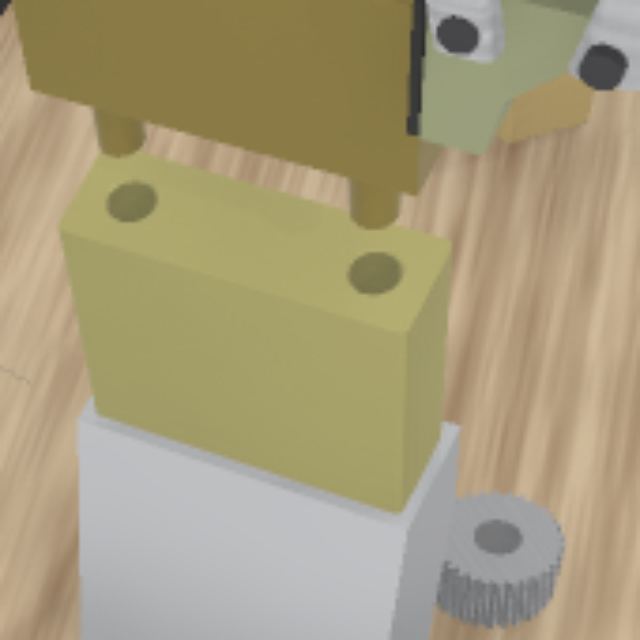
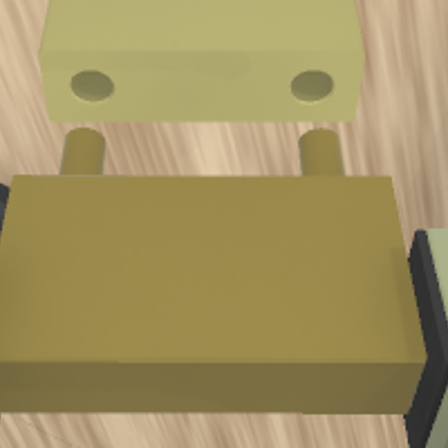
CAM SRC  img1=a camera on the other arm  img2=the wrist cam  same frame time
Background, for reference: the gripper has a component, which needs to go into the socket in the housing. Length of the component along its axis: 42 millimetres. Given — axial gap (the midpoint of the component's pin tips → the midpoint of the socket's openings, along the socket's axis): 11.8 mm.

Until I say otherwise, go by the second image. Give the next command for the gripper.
It's lined up and straight, so slide it straight in.
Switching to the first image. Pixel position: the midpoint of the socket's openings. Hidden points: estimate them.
[250, 234]
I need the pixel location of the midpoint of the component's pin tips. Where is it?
[245, 175]
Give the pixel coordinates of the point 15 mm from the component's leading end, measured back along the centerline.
[239, 91]
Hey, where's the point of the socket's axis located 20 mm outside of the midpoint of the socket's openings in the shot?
[242, 129]
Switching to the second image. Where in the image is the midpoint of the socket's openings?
[201, 87]
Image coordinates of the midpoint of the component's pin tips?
[202, 140]
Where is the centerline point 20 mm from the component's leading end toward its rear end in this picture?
[201, 243]
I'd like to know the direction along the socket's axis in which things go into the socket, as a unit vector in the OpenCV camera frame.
[0.00, -0.71, 0.70]
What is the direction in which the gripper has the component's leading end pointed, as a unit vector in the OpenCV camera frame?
[0.00, -0.71, 0.70]
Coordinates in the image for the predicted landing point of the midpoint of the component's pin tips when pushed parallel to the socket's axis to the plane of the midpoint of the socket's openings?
[202, 88]
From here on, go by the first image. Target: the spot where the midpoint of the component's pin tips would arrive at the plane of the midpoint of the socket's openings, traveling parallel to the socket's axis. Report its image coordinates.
[250, 235]
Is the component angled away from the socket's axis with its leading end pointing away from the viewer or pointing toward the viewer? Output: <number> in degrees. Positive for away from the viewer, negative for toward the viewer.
0
